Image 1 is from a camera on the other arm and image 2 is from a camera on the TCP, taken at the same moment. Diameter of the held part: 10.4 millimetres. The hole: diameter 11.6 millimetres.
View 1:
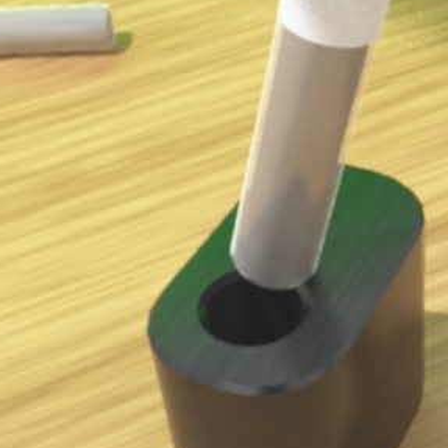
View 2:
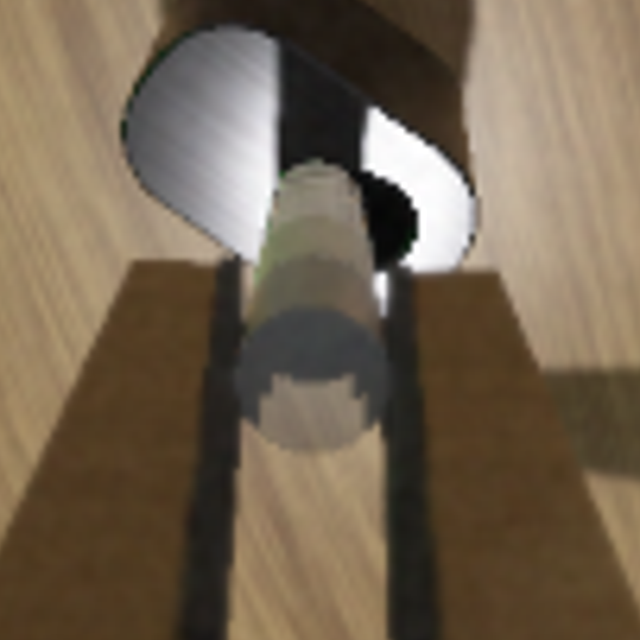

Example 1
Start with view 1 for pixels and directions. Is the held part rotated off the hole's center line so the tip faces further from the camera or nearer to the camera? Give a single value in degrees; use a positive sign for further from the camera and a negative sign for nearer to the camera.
1
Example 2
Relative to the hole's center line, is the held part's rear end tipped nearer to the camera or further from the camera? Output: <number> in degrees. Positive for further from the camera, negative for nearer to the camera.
-1
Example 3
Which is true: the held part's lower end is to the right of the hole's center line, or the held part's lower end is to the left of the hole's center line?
Right
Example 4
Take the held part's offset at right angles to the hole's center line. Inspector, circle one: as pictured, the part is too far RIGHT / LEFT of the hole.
Right
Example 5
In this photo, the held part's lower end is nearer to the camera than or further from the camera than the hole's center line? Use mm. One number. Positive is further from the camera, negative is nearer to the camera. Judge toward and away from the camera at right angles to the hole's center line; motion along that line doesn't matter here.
4.9
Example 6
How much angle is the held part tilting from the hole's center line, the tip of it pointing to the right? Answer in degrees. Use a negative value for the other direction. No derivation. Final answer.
-15
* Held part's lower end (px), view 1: [272, 261]
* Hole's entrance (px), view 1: [253, 304]
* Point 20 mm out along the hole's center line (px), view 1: [235, 168]
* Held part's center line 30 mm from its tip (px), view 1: [323, 45]
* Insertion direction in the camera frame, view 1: [0.09, 0.78, 0.62]
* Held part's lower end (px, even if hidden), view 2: [316, 207]
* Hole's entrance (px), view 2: [359, 225]
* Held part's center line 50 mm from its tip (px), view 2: [314, 321]
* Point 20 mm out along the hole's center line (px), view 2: [356, 311]
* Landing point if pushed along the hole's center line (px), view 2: [317, 200]
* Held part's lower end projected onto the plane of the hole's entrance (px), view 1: [274, 273]
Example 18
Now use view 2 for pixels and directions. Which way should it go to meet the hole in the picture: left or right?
Right
